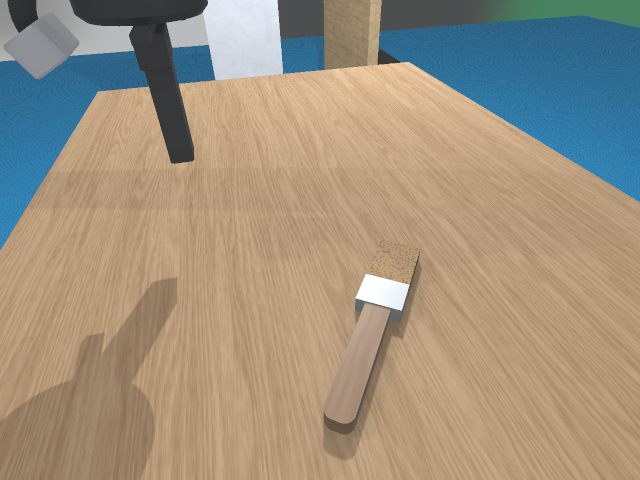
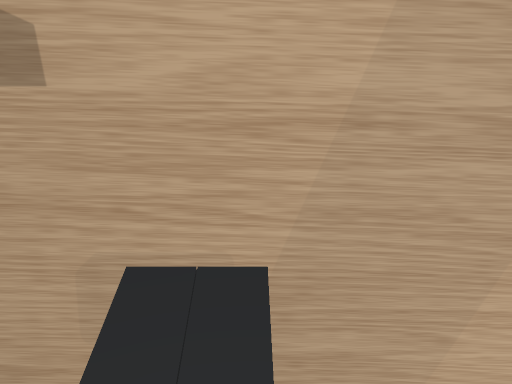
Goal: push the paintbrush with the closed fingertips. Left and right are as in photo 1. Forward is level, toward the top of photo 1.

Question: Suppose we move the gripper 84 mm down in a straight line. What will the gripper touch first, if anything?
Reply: The table
